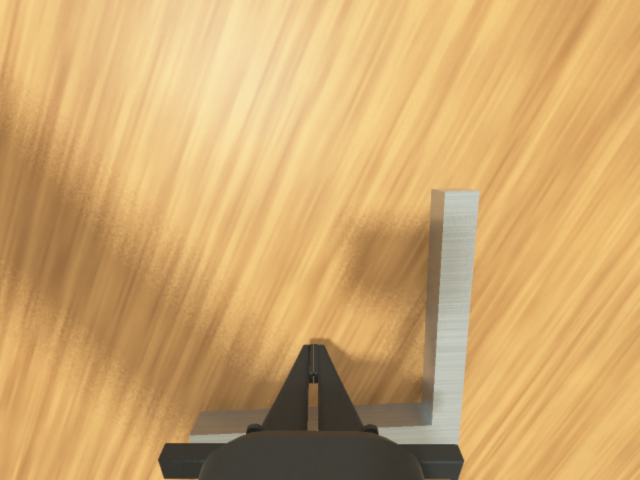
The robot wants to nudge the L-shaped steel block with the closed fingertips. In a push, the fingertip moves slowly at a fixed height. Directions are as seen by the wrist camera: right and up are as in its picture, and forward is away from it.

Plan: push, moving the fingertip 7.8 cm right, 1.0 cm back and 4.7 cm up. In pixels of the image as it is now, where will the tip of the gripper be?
(490, 250)

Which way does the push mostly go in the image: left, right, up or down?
right

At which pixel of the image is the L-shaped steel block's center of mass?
(378, 377)

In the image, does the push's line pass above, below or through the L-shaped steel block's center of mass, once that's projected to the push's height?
Above it

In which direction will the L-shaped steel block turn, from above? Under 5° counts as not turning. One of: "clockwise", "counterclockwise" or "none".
clockwise
